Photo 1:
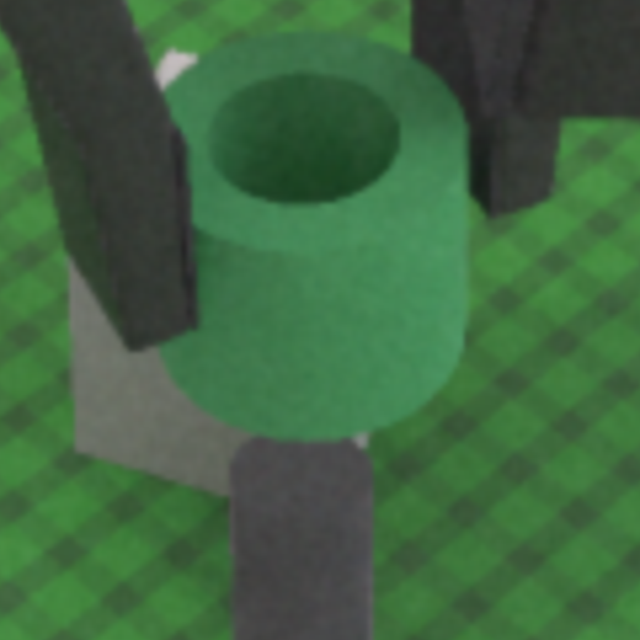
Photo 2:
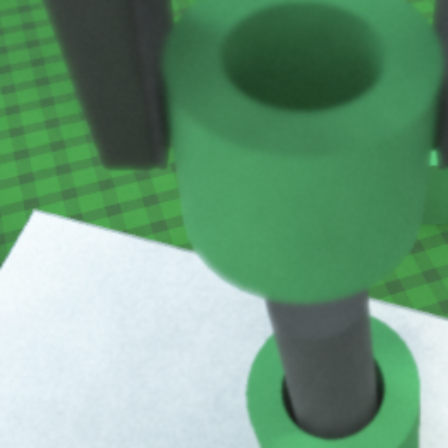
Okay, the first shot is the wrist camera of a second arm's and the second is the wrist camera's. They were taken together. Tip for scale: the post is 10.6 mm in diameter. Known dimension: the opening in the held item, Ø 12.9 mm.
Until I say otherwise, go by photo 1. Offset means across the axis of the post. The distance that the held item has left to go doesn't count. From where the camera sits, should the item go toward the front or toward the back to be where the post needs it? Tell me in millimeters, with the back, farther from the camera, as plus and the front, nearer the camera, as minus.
+1 mm
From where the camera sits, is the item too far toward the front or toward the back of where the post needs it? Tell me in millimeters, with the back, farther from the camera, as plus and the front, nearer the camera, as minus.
-1 mm
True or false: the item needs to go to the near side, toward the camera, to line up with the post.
False
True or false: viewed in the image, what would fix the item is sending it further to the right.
False
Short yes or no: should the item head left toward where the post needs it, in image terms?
Yes
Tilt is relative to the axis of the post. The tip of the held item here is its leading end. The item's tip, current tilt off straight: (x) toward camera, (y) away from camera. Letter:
y
